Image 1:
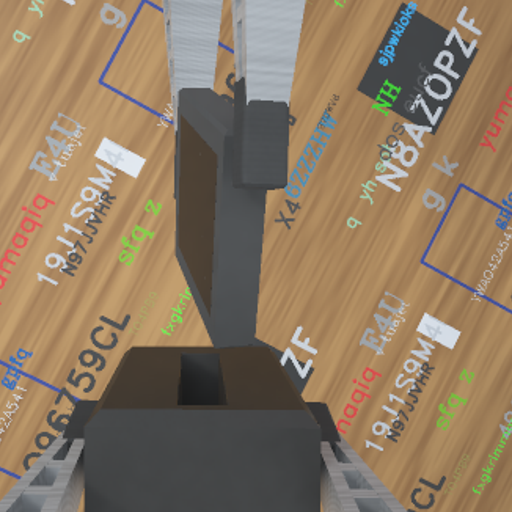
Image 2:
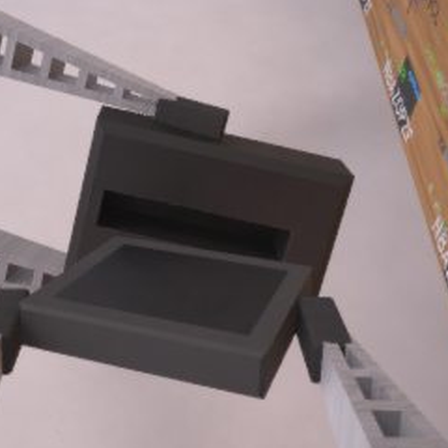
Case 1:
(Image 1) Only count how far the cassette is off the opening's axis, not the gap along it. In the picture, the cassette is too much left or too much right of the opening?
Too much right
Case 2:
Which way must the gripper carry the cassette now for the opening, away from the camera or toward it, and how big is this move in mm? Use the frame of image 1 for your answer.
Toward the camera, 3.3 mm.
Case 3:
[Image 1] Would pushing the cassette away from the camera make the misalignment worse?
Yes
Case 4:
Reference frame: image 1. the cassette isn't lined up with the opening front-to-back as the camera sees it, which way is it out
back, away from the camera
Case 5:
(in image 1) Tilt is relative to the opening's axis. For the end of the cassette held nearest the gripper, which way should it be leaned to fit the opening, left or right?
left
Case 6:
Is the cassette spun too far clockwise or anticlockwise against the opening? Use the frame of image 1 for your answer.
anticlockwise
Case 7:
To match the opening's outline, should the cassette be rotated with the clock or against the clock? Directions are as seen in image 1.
with
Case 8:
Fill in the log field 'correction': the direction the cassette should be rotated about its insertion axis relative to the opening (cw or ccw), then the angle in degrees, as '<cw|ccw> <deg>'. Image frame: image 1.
cw 12
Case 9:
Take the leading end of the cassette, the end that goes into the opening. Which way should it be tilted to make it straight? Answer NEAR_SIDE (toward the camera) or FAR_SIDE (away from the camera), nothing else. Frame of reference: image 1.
NEAR_SIDE
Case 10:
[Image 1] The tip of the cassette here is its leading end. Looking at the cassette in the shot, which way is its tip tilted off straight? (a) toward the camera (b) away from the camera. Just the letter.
b
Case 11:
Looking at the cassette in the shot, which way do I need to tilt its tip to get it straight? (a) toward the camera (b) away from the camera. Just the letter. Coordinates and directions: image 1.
a
